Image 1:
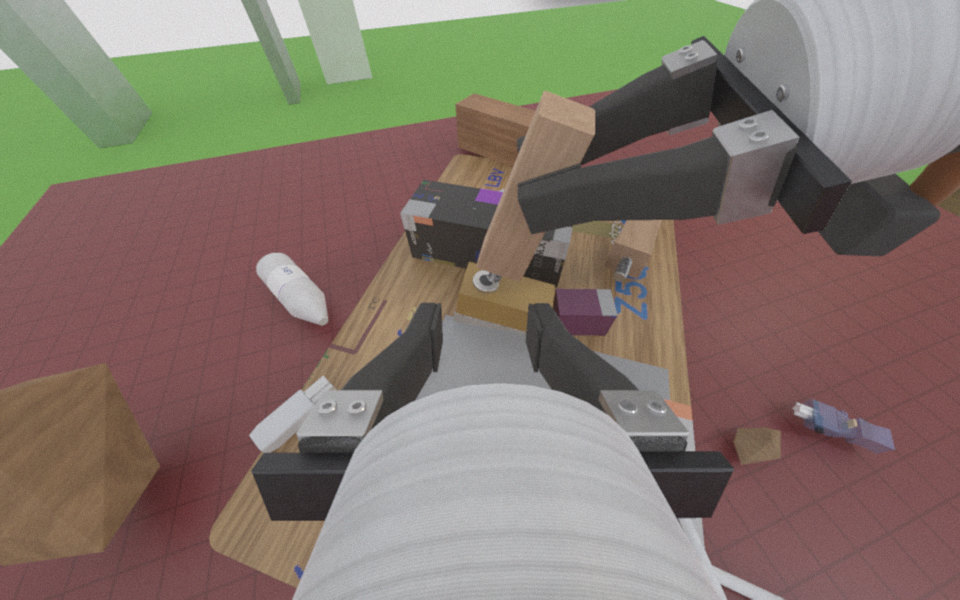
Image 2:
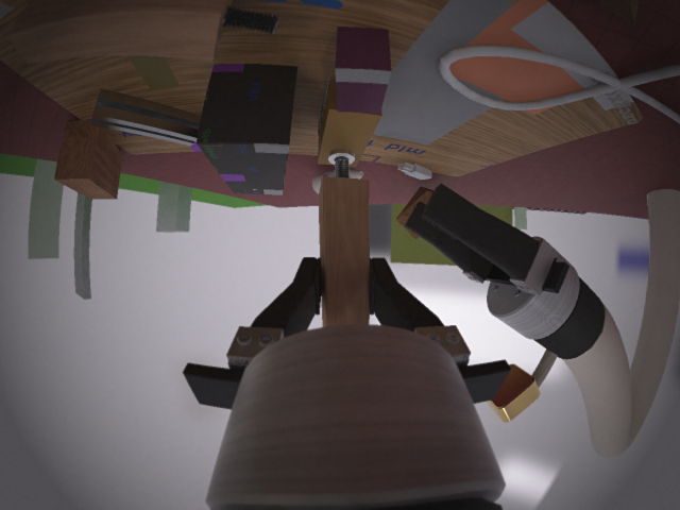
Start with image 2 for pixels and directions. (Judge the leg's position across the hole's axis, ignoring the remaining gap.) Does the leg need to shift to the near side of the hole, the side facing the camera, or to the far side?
far
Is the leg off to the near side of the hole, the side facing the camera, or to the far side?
near
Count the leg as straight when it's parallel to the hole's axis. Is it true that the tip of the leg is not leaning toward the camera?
Yes
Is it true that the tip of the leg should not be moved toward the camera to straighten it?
No
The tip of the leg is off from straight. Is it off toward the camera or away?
away
